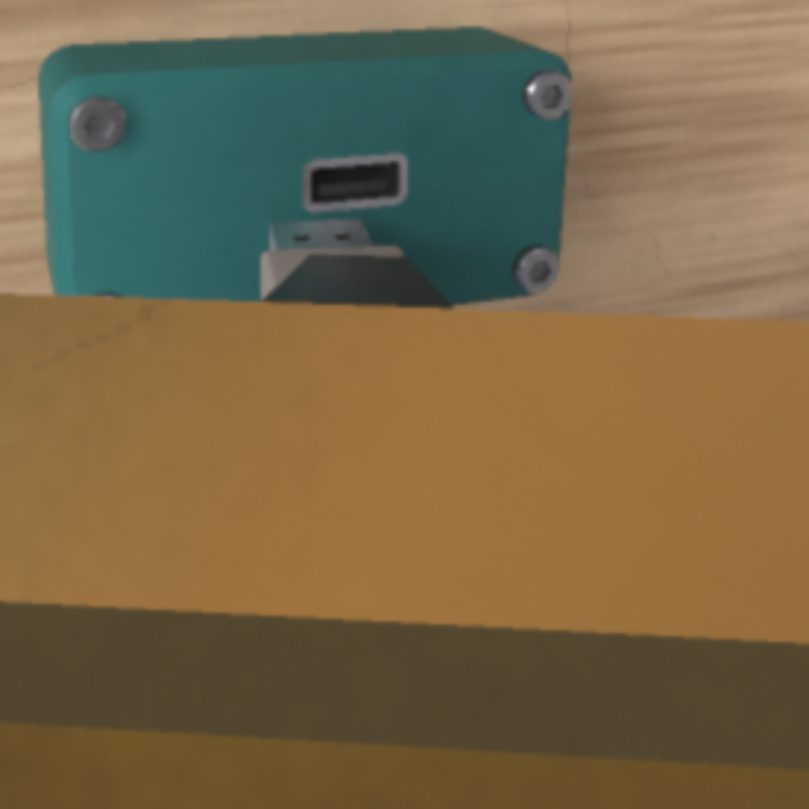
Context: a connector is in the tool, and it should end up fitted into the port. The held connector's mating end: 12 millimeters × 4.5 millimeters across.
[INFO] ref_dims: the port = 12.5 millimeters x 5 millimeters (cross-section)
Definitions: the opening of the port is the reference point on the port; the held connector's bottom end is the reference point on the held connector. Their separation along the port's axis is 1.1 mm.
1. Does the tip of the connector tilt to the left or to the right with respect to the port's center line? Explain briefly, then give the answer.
Tip at (315, 236)
10 mm back along its center line: (327, 268)
If it were straight, that would be at (339, 264)
The difference has a component of 12.2 px to the left
At about 7.8 px/mm, that's 12.2 / 7.8 = 1.6 mm
Its back end leans asin(1.6 / 10) = 9° that way, so its tip points to the right
Answer: Right
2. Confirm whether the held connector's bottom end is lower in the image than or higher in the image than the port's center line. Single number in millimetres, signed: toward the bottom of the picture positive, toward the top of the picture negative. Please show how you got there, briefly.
Tip at (315, 236), port at (355, 182)
Gap along the axis ≈ 1.1 mm
Pushed straight in, it lands at (312, 233)
Its miss has a component of 46.3 px toward the bottom of the picture
Scale that way ≈ 7.18 px/mm
Offset = 46.3 / 7.18 = 6.4 mm
Answer: 6.4
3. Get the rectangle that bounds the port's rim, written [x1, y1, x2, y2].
[310, 161, 400, 204]
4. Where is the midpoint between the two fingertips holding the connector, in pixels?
(356, 317)
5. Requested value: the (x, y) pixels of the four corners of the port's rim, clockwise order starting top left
(310, 168), (400, 161), (399, 196), (310, 204)
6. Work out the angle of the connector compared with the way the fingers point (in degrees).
12°
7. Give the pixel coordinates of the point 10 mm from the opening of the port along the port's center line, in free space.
(383, 206)
